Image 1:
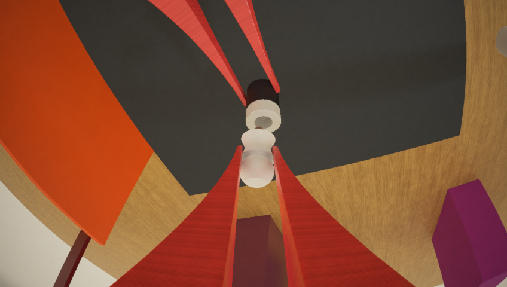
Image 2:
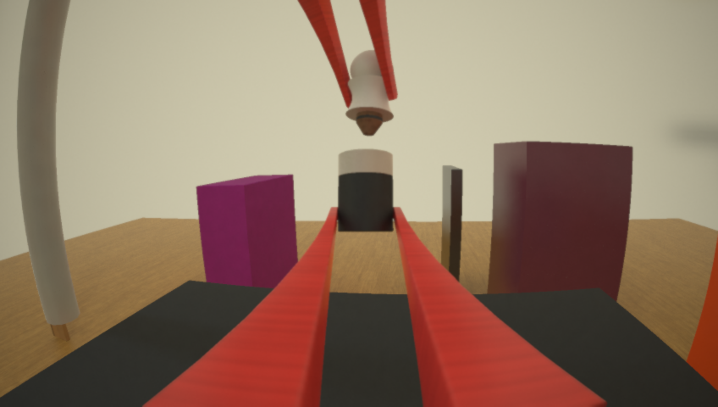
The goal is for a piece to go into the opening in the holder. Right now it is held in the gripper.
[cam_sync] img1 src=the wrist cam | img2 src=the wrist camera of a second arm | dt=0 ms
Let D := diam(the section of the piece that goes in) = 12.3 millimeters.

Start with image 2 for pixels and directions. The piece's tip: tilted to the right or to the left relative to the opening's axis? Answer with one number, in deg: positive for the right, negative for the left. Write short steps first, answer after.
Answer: Tip at (368, 134)
30 mm back along its center line: (371, 75)
If it were straight, that would be at (368, 75)
The difference has a component of 3.7 px to the right
At about 2.08 px/mm, that's 3.7 / 2.08 = 1.8 mm
Its rear end leans asin(1.8 / 30) = 3° that way, so its tip points to the left
So: -3
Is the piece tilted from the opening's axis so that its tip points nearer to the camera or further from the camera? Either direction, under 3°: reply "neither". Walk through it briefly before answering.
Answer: Tip at (368, 134)
30 mm back along its center line: (371, 75)
If it were straight, that would be at (368, 75)
The difference has a component of 0.3 px further from the camera
At about 0.89 px/mm, that's 0.3 / 0.89 = 0.3 mm
Its rear end leans asin(0.3 / 30) = 1° that way, so its tip points nearer to the camera
So: neither
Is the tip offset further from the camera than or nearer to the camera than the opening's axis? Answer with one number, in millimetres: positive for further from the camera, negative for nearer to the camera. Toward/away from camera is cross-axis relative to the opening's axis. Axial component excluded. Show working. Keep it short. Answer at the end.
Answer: Image 2: tip at (368, 134), opening at (365, 155)
Image 1: tip at (258, 128), opening at (263, 122)
Let g be the gap along the axis, d the offset away from image 2's camera, and s the offset to the right in image 2
s ≈ 1.5 mm
In image 2 it looks 9.5 mm out along the axis: 0.97 g - 0.22 d = 9.5
In image 1 it looks 4.2 mm out along the axis: 0.73 g + 0.61 d + 0.32 s = 4.2
Solving: g = 8.8 mm, d = -4.4 mm
So: -4.4
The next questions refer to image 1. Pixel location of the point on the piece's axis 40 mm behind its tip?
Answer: (256, 181)
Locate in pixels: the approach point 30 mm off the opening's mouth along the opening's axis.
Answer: (264, 156)
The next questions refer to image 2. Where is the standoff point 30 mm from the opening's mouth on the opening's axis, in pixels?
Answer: (365, 95)
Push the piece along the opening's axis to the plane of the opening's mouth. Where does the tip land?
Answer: (368, 152)
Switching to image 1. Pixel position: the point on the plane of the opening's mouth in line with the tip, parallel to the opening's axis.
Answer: (258, 119)
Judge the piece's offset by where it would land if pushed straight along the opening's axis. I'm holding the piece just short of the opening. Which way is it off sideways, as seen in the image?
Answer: Left.
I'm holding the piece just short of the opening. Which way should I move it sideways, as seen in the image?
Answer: Right.
